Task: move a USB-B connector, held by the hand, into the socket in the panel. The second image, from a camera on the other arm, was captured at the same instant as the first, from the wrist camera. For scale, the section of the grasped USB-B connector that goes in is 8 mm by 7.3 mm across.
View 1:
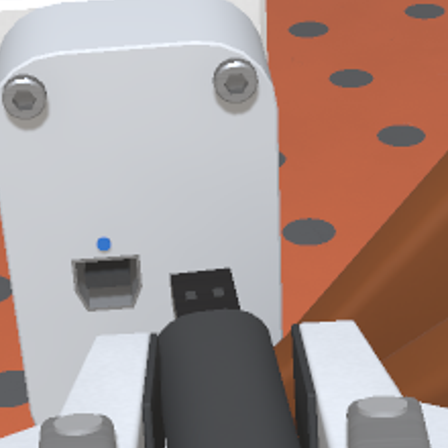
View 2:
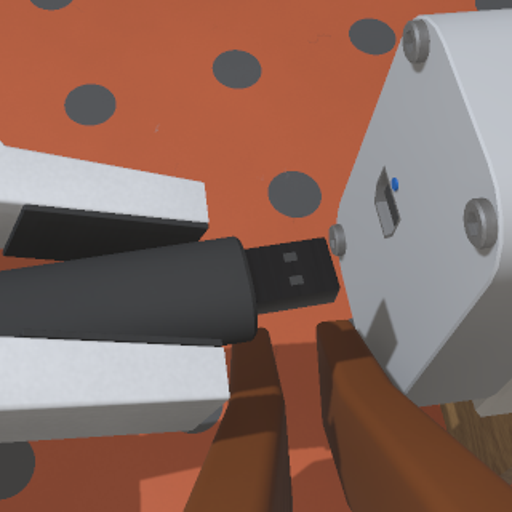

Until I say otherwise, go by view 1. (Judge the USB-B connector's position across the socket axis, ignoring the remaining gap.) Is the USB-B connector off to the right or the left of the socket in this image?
The right

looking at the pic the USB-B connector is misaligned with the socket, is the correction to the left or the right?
to the left

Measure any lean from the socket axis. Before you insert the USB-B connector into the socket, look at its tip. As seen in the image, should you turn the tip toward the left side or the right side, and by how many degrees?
The right side, 3 degrees

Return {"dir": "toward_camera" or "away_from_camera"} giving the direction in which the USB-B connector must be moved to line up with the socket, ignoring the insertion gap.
{"dir": "away_from_camera"}

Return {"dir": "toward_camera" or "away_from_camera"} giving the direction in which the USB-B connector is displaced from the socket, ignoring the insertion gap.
{"dir": "toward_camera"}

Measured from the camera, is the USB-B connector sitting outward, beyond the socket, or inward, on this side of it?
Inward
